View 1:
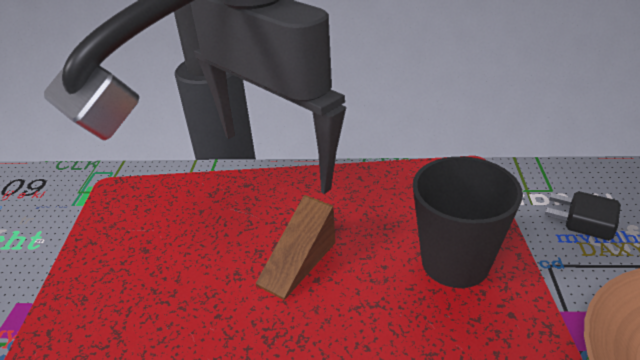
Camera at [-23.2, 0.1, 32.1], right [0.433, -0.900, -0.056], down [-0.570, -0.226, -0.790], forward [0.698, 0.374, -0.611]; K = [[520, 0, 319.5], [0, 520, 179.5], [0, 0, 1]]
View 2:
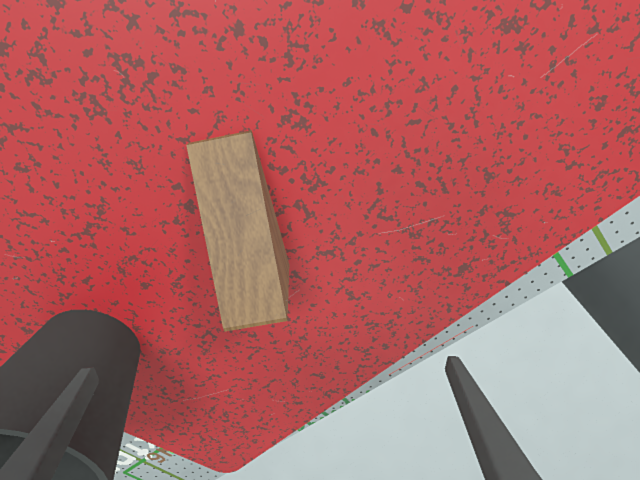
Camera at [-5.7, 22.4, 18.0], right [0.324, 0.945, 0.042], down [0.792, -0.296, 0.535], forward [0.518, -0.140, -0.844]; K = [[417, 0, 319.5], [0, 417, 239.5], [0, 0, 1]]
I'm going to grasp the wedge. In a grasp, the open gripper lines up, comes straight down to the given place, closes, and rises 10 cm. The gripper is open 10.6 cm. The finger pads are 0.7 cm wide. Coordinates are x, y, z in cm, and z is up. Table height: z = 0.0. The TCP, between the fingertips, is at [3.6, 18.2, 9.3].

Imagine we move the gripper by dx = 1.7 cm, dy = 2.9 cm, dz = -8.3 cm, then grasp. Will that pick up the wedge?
No

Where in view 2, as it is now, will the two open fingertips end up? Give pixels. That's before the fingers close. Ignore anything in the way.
[241, 240] and [459, 236]

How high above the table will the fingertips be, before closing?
1.0 cm

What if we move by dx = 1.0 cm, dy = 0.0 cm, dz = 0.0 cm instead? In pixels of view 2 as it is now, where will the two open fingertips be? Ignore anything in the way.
[116, 394] and [451, 382]

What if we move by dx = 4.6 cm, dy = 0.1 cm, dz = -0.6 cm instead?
[181, 438] and [465, 428]

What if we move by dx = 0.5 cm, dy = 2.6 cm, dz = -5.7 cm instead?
[216, 255] and [470, 249]

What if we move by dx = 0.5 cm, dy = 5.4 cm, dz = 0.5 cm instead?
[267, 349] and [638, 338]

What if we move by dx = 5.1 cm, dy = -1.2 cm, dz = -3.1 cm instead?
[172, 397] and [417, 389]

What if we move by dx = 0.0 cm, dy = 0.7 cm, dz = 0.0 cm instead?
[116, 368] and [469, 357]
